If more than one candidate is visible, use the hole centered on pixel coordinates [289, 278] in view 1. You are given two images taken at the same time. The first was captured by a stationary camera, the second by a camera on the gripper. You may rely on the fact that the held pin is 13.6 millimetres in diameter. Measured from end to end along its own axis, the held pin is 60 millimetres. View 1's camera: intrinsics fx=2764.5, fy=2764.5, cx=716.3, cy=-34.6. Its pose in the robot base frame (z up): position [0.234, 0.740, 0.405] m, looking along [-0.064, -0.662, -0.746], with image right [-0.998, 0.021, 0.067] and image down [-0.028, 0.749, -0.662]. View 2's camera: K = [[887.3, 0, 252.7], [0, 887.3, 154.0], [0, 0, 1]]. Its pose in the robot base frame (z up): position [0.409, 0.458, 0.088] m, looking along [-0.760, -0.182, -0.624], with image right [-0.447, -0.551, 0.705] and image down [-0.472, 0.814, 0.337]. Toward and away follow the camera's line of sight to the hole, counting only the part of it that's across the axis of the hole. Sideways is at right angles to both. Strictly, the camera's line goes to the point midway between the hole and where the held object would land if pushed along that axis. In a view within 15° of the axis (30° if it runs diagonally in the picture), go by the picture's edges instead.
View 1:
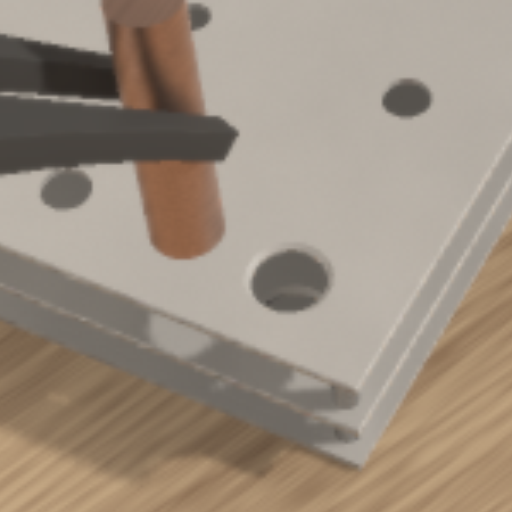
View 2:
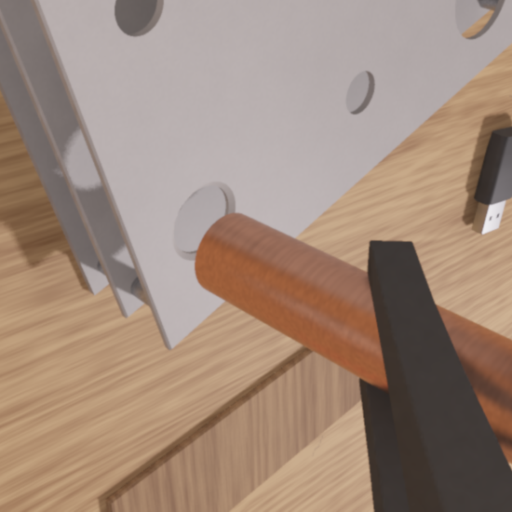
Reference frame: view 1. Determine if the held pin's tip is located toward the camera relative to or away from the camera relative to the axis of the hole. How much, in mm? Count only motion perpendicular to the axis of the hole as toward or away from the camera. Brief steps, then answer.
View 1: tip at (187,229), hole at (289,278)
View 2: tip at (226,252), hole at (204,221)
Let g be the gap along the axis, d the offset away from view 1's camera, and s the offset to the right in view 1
s ≈ -17.1 mm
In view 1 it looks 10.4 mm out along the axis: 0.58 g + 0.82 d + 0.02 s = 10.4
In view 2 it looks 5.5 mm out along the axis: 0.77 g - 0.04 d + 0.63 s = 5.5
Solving: g = 21.0 mm, d = -1.8 mm
Final answer: toward, 1.8 mm
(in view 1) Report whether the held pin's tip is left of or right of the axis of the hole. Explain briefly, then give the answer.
Tip at (187,229), hole at (289,278)
Gap along the axis ≈ 21.0 mm
Pushed straight in, it lands at (195,296)
Its miss has a component of 94.7 px left
Scale that way ≈ 5.52 px/mm
Offset = 94.7 / 5.52 = 17.2 mm
Final answer: left
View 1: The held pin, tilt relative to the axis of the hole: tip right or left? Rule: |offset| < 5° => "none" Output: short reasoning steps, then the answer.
Tip at (187,229)
50 mm back along its center line: (150,39)
If it were straight, that would be at (163,49)
The difference has a component of 12.0 px left
At about 6.21 px/mm, that's 12.0 / 6.21 = 1.9 mm
Its rear end leans asin(1.9 / 50) = 2° that way, so its tip points right
Final answer: none
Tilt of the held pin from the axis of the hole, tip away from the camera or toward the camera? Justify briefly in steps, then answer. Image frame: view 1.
If it were straight, the held pin would be seen about 36° from end-on
It's seen about 39° from end-on
Its rear end leans 39 - 36 = 3° away from the camera, so its tip points toward the camera
Final answer: toward
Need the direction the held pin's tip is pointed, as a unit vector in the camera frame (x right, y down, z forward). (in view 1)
[-0.02, 0.69, 0.72]
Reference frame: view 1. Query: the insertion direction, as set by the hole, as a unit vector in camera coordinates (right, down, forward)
[-0.07, 0.66, 0.75]
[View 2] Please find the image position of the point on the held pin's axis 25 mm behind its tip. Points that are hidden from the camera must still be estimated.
(346,314)
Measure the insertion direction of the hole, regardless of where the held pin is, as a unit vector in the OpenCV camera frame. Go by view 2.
[-0.70, -0.34, 0.62]
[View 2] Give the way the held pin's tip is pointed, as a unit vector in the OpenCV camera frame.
[-0.70, -0.28, 0.65]
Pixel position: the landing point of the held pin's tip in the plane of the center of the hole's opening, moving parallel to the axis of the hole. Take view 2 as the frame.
(144,203)
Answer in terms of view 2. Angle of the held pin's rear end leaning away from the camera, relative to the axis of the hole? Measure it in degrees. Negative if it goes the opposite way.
-2
